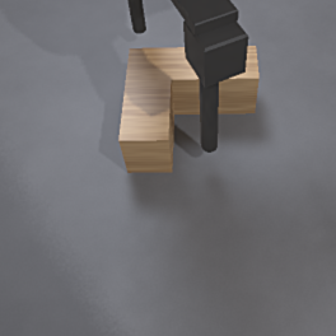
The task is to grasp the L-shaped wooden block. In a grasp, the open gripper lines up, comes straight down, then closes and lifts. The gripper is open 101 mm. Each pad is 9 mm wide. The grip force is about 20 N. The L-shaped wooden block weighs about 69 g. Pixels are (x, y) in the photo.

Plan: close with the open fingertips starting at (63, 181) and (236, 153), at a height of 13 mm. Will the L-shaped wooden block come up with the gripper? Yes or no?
No
